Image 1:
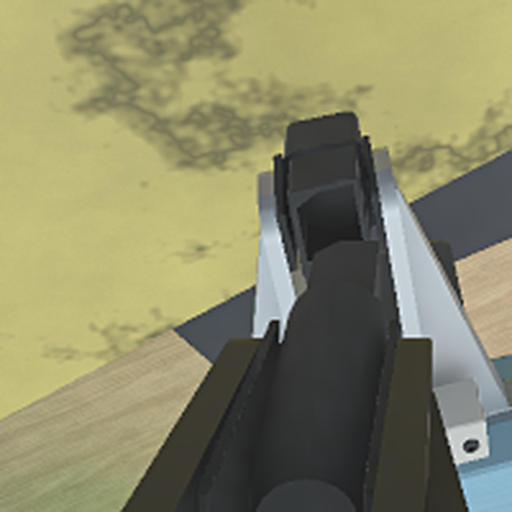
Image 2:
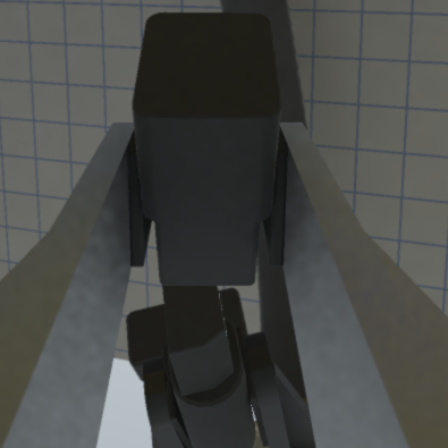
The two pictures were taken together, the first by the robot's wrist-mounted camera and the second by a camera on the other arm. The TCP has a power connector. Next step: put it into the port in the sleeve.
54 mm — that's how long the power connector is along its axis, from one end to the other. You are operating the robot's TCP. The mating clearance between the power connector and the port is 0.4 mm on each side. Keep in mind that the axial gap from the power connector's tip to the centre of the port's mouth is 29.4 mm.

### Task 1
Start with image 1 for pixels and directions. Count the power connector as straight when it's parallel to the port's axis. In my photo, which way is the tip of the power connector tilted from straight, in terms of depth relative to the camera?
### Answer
Toward the camera
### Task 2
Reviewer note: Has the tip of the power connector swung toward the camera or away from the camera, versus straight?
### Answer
The tip has swung 2.7° toward the camera.
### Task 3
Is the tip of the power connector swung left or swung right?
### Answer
It's swung right.
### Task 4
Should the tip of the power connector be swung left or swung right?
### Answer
It should be swung left.
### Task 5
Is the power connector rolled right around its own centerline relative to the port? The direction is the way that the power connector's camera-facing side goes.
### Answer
Yes
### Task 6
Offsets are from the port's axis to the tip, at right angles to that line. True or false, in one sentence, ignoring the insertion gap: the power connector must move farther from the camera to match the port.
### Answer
True, it must move farther from the camera.
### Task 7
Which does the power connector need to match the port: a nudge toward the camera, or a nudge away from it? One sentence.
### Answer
It needs a nudge away from the camera.
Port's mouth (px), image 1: (330, 227)
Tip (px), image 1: (347, 281)
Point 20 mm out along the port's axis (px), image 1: (332, 277)
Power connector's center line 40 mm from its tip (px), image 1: (320, 454)
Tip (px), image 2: (192, 309)
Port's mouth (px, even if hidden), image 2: (208, 234)
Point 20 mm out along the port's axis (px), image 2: (208, 300)
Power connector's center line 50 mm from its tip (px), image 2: (222, 424)
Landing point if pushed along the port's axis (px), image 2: (190, 217)
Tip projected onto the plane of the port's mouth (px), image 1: (342, 208)
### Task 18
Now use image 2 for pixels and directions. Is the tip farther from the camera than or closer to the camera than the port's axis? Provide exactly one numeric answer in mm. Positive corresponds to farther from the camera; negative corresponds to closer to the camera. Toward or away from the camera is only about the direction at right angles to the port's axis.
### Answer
4
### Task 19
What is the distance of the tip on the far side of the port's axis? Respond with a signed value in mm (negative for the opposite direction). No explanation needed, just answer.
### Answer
4
